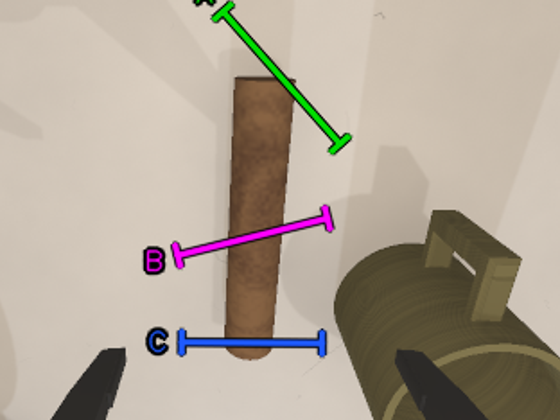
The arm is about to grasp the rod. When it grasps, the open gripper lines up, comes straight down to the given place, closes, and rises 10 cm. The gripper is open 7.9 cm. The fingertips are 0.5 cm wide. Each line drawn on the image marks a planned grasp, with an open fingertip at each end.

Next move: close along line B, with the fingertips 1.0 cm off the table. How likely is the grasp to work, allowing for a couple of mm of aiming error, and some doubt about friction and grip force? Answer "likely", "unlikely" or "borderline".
likely
